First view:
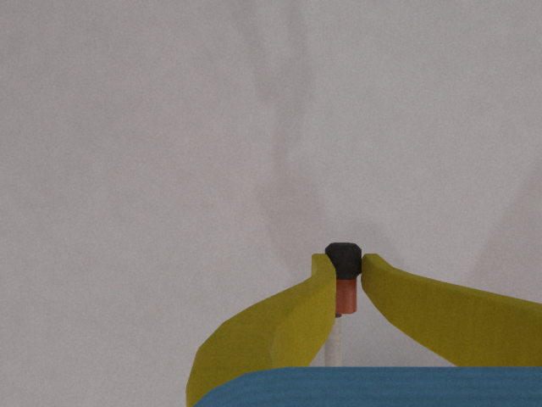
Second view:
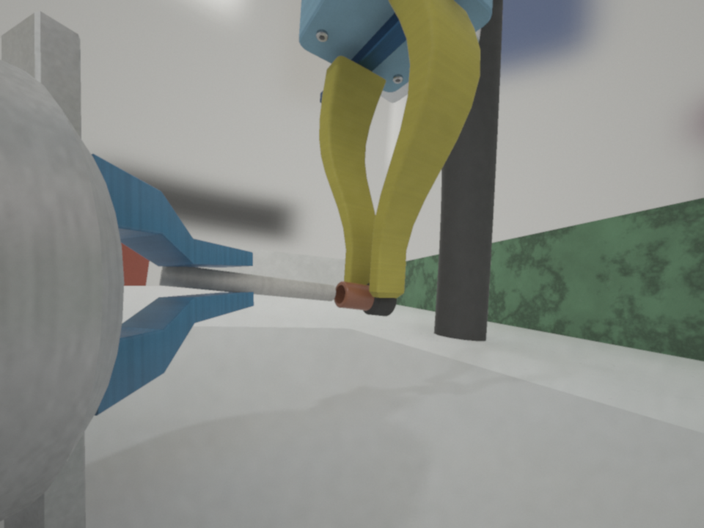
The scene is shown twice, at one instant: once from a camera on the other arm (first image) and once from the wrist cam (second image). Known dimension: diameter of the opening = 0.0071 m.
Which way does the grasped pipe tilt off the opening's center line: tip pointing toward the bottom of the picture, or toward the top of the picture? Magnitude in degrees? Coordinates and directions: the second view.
up, 1.3°
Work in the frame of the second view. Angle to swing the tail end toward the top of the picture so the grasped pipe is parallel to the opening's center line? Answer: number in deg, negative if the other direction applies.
1.3
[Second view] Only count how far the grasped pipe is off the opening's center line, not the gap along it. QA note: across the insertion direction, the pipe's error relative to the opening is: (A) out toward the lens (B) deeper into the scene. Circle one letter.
B
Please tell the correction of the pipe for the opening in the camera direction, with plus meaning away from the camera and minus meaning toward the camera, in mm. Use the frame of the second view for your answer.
-3 mm
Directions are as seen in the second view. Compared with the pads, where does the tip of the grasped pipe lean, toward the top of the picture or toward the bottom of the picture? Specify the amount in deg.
down, 8.7°
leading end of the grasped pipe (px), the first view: (333, 314)
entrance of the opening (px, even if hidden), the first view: (342, 310)
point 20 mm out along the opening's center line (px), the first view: (342, 364)
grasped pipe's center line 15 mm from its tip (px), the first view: (332, 355)
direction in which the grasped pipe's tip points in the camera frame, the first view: [-0.01, -1.00, -0.06]
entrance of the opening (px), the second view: (340, 294)
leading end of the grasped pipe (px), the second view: (331, 293)
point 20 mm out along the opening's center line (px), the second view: (288, 287)
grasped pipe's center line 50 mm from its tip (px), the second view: (177, 276)
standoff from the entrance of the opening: 2 mm
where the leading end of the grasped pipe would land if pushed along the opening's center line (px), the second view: (335, 293)
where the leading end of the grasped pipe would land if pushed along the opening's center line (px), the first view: (333, 310)
